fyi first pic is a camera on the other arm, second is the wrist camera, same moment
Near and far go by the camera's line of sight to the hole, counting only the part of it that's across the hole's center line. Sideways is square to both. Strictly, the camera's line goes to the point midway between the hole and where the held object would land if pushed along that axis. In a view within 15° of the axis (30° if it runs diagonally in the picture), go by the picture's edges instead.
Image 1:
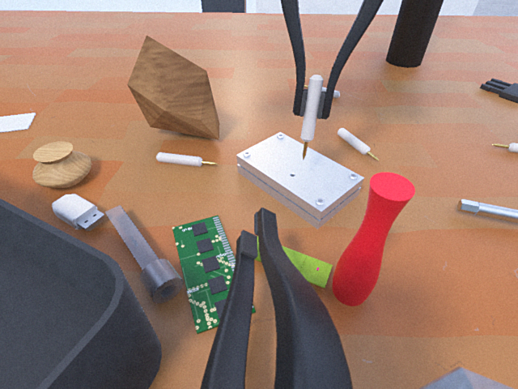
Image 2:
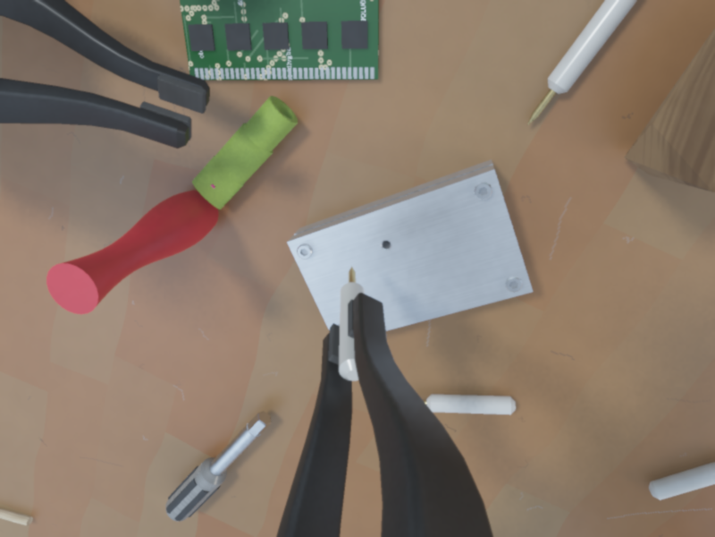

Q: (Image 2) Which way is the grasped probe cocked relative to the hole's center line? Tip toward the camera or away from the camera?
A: Toward

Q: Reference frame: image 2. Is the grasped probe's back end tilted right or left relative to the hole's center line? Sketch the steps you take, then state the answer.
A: Tip at (351, 266)
50 mm back along its center line: (354, 373)
If it were straight, that would be at (312, 346)
The difference has a component of 48.9 px right
At about 3.98 px/mm, that's 48.9 / 3.98 = 12.3 mm
Its back end leans asin(12.3 / 50) = 14° that way, so its tip points left
Answer: Right

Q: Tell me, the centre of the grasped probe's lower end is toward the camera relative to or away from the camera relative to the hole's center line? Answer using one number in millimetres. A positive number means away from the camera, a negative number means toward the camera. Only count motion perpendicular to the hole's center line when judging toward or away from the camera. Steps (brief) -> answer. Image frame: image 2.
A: Image 2: tip at (351, 266), hole at (386, 245)
Image 1: tip at (303, 160), hole at (292, 174)
Let g be the gap along the axis, d the offset away from image 2's camera, and s the offset to the right in image 2
s ≈ -8.1 mm
In image 2 it looks 10.9 mm out along the axis: 0.38 g + 0.92 d + 0.05 s = 10.9
In image 1 it looks 9.7 mm out along the axis: 0.78 g + 0.09 d + 0.62 s = 9.7
Solving: g = 18.3 mm, d = 4.7 mm
Answer: 4.7
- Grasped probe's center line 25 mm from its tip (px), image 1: (309, 121)
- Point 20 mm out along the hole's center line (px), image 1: (295, 150)
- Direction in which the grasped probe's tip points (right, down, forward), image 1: [-0.08, 0.87, 0.48]
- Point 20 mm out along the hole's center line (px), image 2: (378, 266)
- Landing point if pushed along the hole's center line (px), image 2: (361, 247)
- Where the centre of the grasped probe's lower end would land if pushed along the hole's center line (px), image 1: (300, 182)

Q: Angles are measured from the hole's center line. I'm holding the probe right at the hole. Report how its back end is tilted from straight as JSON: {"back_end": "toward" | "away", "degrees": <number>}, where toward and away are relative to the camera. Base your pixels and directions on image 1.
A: {"back_end": "away", "degrees": 15}

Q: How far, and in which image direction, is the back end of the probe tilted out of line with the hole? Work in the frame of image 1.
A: 2° to the right

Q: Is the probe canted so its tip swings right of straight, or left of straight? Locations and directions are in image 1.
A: Left
